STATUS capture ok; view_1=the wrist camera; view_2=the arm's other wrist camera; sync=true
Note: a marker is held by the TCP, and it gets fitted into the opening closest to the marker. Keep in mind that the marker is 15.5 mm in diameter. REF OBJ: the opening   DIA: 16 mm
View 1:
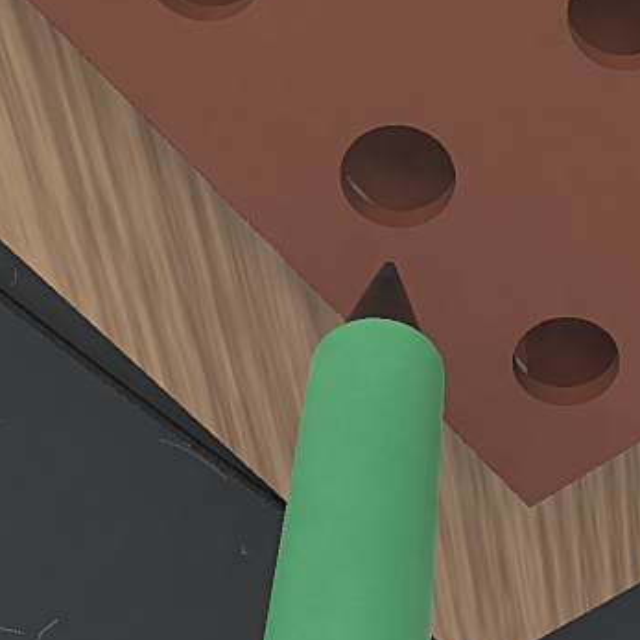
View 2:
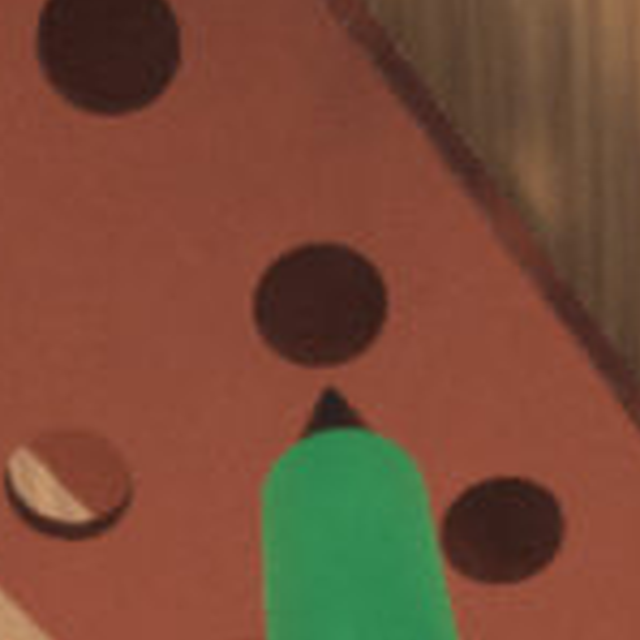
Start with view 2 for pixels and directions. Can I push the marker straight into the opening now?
Yes. It's lined up and straight, so push it straight in.
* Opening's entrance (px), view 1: [397, 177]
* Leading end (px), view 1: [389, 266]
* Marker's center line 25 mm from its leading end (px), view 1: [376, 380]
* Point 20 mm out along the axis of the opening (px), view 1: [389, 251]
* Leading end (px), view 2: [329, 392]
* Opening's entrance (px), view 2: [320, 306]
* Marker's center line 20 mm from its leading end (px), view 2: [341, 482]
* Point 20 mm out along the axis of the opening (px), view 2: [329, 378]
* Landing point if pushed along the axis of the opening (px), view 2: [318, 306]
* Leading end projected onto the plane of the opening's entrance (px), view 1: [399, 177]
